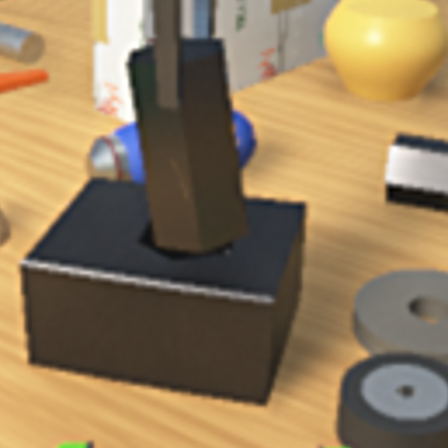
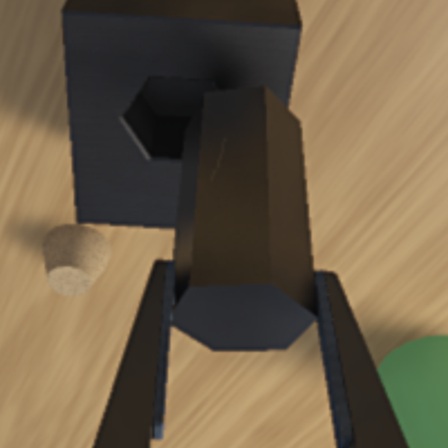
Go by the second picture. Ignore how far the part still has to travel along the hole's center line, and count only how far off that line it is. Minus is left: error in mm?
14.8 mm
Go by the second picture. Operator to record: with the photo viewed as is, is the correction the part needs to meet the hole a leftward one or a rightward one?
Leftward
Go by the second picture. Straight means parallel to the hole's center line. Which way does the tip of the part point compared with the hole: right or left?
Right
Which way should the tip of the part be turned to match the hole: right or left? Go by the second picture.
Left
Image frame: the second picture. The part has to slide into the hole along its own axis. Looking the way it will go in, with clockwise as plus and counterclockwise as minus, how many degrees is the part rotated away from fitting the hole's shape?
-14°
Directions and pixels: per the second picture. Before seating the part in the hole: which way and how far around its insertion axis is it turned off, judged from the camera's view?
counterclockwise 14°
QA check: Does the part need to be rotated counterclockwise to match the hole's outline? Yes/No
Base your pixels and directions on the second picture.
No
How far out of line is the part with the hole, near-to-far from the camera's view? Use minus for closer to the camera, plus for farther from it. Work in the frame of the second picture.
-6.6 mm
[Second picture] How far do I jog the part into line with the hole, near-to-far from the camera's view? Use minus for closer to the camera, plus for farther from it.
+6.6 mm
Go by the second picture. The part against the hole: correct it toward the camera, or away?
away
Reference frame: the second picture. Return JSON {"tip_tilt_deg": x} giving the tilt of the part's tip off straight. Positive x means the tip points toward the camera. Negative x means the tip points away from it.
{"tip_tilt_deg": 9}
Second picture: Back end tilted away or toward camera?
away
